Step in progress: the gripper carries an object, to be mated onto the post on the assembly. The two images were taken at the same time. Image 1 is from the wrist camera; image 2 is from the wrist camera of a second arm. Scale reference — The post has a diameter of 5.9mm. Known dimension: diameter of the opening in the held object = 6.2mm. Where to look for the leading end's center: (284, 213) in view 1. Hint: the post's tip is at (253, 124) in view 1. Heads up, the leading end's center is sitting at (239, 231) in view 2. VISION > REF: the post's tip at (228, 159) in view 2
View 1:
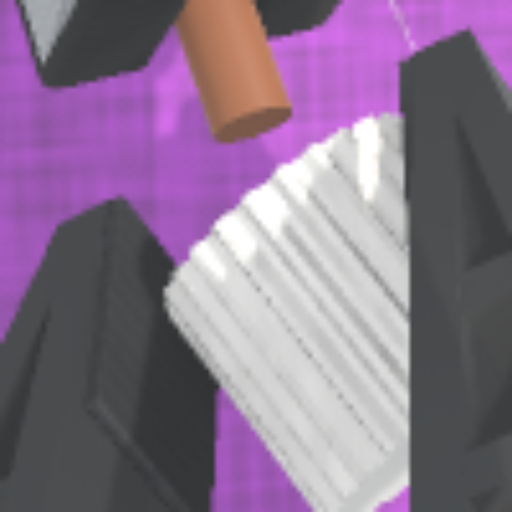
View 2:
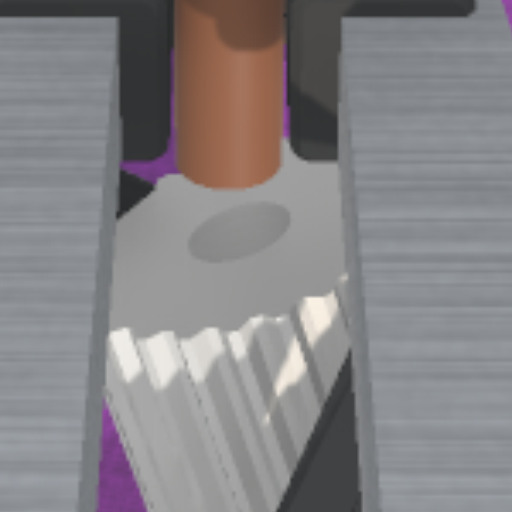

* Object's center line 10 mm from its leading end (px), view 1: (374, 328)
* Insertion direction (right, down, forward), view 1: [-0.33, -0.85, 0.41]
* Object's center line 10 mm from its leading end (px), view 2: (288, 375)
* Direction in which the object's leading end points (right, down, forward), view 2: [-0.29, -0.89, -0.35]
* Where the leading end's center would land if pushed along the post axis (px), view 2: (239, 141)
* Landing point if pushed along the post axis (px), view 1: (255, 132)

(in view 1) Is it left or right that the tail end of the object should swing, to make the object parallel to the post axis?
Left

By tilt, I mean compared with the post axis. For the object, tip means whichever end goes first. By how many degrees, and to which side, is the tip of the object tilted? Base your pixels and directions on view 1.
18° to the left

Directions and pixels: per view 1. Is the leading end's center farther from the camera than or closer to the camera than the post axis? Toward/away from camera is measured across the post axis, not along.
Farther

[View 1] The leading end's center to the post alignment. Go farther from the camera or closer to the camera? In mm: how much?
Closer, 1.9 mm

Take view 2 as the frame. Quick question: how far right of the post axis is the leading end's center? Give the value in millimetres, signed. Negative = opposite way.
0.6

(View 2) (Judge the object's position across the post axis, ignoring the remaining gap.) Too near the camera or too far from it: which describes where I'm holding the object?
Too far from it.
